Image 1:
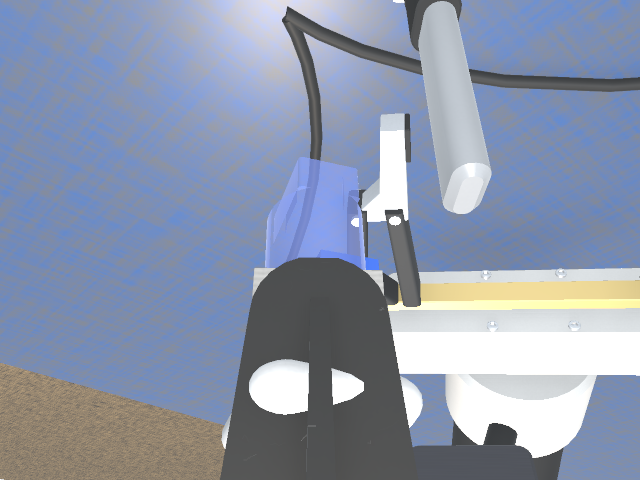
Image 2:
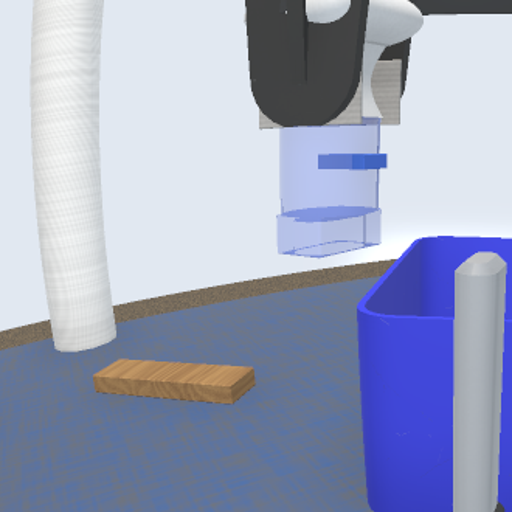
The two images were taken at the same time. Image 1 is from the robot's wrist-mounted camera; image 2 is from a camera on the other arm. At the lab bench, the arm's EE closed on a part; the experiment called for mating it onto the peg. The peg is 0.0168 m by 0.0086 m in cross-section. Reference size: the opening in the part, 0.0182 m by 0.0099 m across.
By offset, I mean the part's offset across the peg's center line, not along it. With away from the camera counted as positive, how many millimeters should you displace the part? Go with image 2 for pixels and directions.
-11 mm
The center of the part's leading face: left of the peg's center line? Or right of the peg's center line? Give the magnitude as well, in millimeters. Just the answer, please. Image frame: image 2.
32 mm left
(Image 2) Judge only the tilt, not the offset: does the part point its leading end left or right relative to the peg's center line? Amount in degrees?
1 deg left
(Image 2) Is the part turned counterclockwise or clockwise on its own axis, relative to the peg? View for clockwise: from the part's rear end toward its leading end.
clockwise
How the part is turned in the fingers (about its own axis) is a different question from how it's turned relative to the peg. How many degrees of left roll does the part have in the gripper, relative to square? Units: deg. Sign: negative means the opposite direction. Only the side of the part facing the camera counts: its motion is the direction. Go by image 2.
15
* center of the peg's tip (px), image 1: (467, 196)
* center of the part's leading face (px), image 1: (313, 193)
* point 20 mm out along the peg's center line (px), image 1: (482, 273)
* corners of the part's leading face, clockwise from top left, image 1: (299, 155), (358, 167), (326, 227), (273, 217)
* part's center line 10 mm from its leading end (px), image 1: (314, 230)
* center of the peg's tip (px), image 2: (481, 257)
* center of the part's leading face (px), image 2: (330, 248)
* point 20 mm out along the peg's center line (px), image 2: (485, 158)
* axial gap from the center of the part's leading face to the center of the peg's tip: 0 mm
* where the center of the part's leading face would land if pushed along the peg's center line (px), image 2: (330, 250)
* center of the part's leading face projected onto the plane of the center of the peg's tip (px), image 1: (314, 192)
